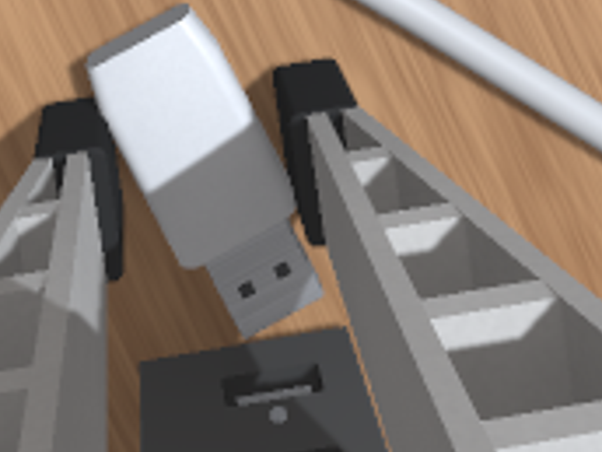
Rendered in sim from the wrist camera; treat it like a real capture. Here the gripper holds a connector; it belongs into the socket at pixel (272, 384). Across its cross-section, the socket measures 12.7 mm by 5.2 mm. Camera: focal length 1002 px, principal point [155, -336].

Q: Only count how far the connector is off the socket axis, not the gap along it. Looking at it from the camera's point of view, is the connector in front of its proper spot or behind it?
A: behind

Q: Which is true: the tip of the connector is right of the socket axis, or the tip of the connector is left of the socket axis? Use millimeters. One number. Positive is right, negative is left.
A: 3

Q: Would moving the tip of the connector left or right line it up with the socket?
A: Left

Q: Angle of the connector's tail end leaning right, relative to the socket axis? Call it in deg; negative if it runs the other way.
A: -19.5

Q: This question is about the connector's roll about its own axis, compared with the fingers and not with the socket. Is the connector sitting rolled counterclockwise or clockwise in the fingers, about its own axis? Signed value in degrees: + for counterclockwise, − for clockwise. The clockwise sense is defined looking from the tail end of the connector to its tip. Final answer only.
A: -0.3

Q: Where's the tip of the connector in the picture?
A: [282, 308]

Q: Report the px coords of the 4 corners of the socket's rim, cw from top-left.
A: [221, 378], [317, 361], [324, 390], [225, 407]

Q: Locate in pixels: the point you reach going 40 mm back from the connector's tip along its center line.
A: [140, 40]

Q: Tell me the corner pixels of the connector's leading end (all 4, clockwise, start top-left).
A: [240, 319], [319, 276], [325, 296], [244, 341]

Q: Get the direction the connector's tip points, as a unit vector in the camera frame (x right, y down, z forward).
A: [0.47, 0.88, -0.01]

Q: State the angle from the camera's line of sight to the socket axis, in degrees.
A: 53.1 deg

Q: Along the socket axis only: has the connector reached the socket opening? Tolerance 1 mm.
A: No

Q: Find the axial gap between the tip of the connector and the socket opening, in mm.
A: 7 mm

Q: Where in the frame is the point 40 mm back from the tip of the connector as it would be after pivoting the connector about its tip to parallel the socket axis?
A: [238, 11]

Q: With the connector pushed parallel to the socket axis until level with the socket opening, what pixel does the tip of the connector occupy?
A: [289, 357]

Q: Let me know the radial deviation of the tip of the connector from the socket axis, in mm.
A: 5 mm
